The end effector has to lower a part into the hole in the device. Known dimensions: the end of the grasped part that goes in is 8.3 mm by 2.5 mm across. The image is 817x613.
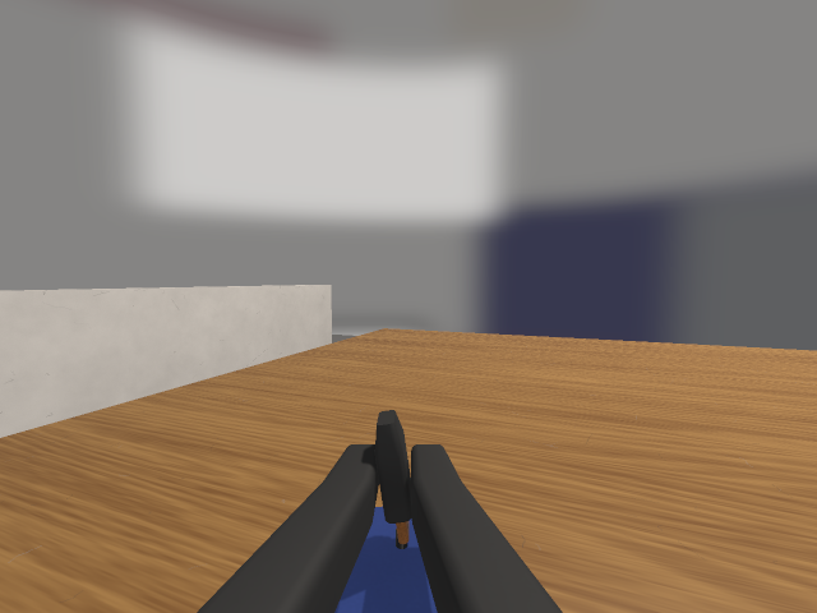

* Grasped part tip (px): (404, 532)
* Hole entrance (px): (401, 536)
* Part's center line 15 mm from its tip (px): (394, 472)
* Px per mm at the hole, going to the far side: 2.7
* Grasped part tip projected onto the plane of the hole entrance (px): (404, 545)
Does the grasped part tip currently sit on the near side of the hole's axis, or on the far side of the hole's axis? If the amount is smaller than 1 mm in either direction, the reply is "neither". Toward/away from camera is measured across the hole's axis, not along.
Near side
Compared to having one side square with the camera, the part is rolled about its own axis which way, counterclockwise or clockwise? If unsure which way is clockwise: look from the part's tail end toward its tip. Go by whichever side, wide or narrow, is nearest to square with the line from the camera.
Clockwise
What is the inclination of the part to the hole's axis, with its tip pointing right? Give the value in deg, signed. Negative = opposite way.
8
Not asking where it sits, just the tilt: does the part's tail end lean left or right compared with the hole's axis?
Left
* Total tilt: 8°
